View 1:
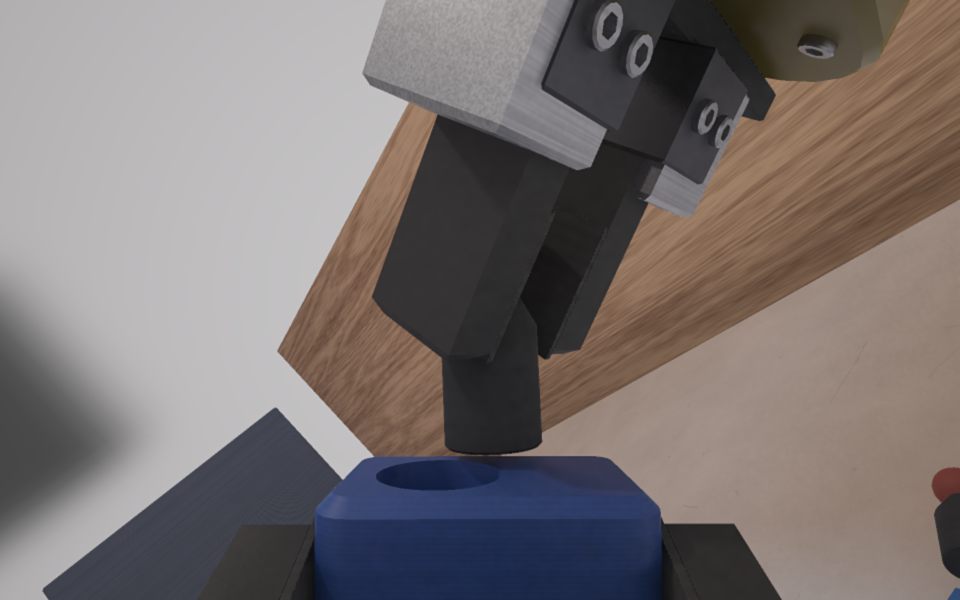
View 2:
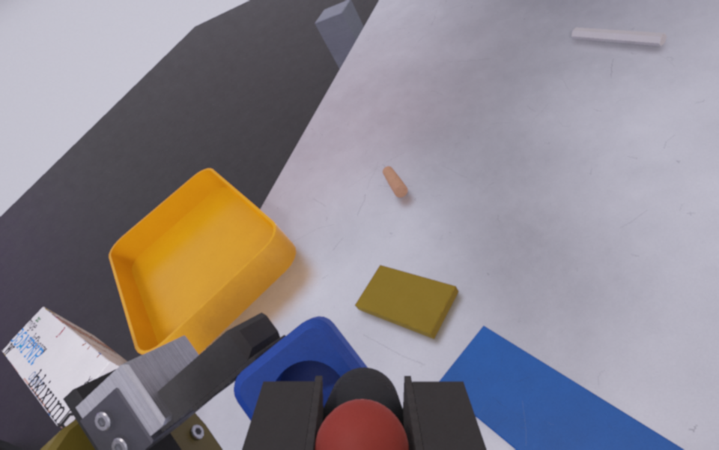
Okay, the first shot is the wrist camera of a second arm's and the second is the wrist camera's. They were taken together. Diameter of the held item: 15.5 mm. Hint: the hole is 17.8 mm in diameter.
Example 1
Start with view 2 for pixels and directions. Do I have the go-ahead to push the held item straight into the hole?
Not yet. Move the held item 0.013 m left. Then push it straight in.
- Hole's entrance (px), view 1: (439, 473)
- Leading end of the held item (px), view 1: (493, 445)
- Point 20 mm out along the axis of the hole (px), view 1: (439, 332)
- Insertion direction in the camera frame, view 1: [0.00, 1.00, -0.07]
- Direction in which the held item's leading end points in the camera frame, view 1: [0.04, 1.00, -0.07]
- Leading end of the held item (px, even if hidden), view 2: (364, 403)
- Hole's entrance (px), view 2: (308, 401)
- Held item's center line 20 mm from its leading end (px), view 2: (362, 427)
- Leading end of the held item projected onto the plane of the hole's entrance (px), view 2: (364, 401)
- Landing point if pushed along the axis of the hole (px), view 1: (493, 458)

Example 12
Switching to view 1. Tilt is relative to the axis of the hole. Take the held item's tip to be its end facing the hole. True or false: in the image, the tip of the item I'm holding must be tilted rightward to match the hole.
False

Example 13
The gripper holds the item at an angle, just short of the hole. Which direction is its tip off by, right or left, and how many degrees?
Right, 2 degrees
